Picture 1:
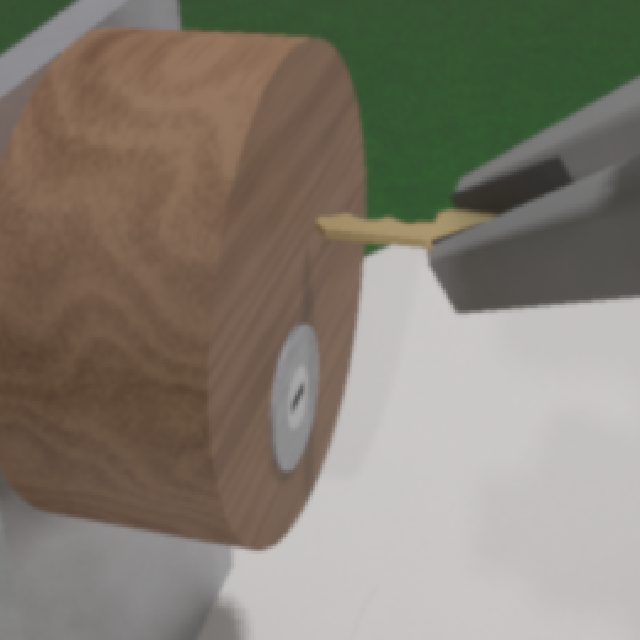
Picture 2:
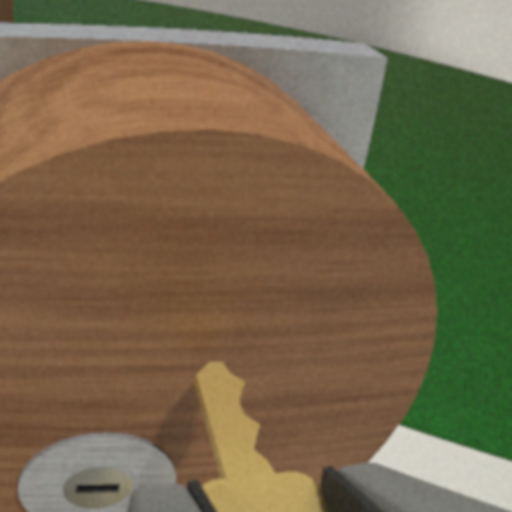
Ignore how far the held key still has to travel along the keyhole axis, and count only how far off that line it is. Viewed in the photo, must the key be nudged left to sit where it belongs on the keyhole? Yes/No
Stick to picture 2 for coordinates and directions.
Yes
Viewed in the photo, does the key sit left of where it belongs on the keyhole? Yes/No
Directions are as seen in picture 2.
No
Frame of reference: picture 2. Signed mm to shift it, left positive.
25.7 mm
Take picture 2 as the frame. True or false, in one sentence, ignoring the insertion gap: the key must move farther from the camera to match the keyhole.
True, it must move farther from the camera.
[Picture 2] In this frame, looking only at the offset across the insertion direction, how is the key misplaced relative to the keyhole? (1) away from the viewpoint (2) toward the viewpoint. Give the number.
2
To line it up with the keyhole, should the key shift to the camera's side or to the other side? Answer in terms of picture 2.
the other side
